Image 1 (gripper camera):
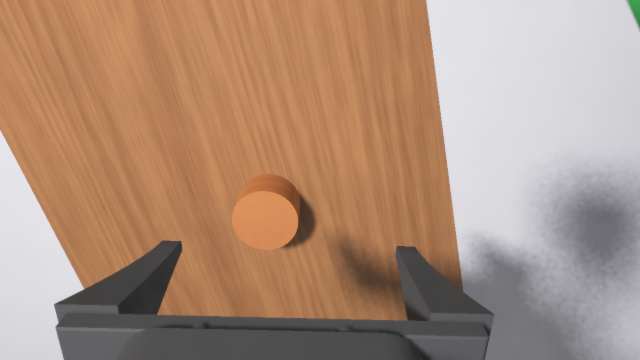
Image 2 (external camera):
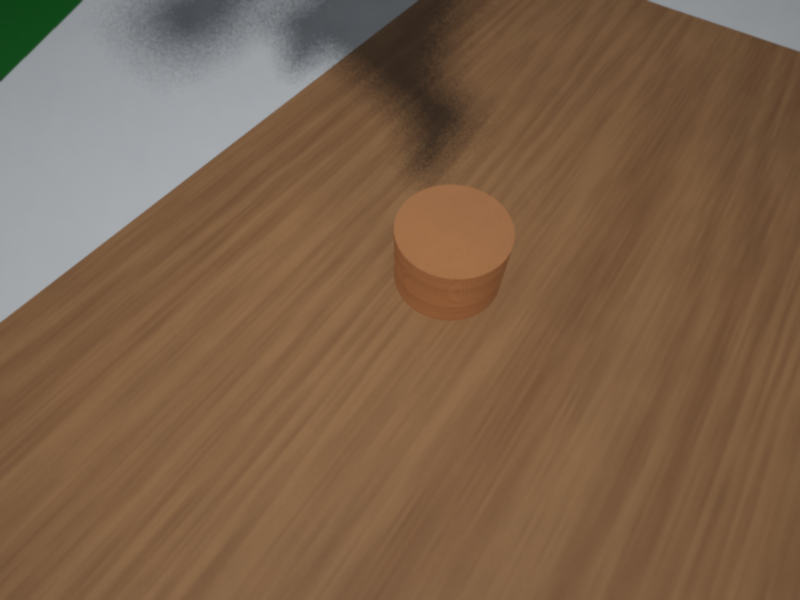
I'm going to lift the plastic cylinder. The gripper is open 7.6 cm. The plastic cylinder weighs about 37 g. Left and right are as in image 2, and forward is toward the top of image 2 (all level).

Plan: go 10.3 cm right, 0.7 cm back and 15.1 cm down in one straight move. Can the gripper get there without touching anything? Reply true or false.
false
